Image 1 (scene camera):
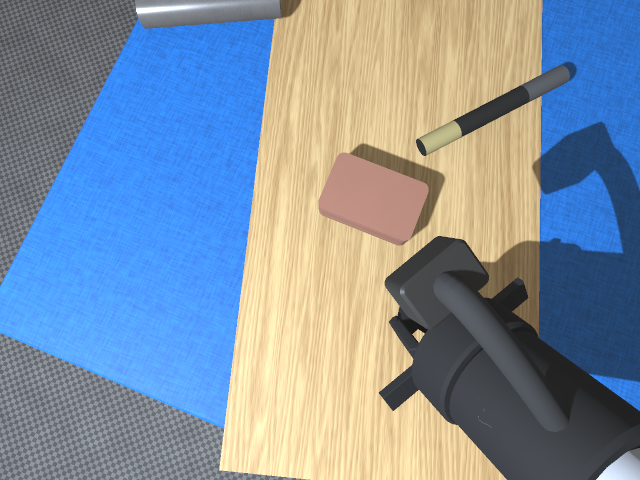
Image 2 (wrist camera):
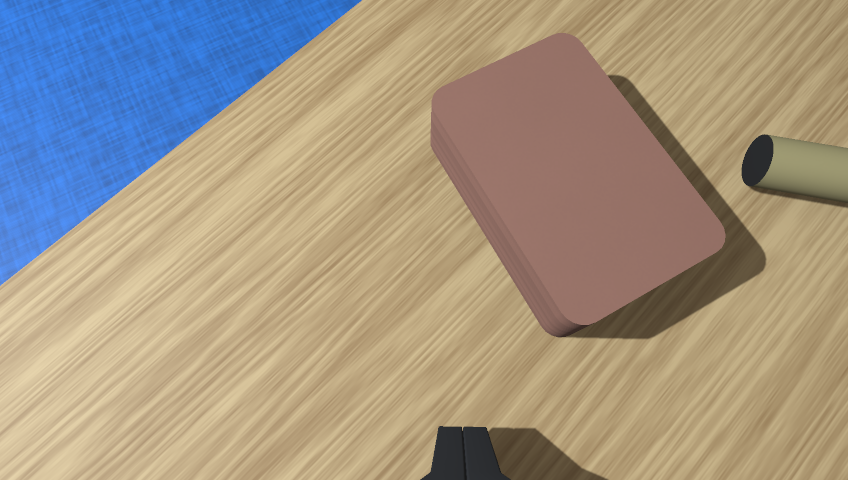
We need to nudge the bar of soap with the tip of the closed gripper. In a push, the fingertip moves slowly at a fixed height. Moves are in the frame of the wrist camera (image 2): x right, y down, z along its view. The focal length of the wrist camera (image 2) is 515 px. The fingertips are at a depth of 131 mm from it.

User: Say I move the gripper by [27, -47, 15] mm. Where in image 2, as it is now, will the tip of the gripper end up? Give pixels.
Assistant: [552, 267]

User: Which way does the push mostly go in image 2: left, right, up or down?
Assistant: up

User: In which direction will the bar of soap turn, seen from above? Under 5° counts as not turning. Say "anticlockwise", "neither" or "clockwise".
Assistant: anticlockwise
